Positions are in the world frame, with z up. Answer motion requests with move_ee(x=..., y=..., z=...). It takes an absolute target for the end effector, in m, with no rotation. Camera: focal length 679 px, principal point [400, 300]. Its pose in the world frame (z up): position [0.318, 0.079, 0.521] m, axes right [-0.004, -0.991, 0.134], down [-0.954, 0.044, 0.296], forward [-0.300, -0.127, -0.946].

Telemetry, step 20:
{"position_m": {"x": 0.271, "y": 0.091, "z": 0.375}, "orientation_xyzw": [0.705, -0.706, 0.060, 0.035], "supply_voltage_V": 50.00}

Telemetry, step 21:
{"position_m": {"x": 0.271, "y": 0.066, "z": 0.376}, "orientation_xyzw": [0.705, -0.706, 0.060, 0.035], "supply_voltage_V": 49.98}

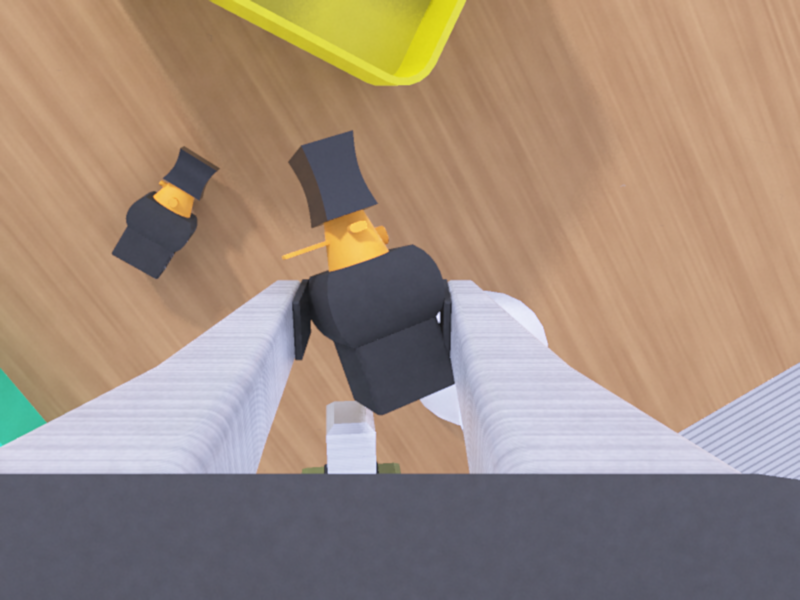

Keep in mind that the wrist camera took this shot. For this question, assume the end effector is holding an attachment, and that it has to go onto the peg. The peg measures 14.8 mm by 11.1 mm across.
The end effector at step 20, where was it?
{"x": 0.271, "y": 0.091, "z": 0.375}
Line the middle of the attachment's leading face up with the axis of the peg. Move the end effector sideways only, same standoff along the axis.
move_ee(x=0.271, y=0.077, z=0.365)
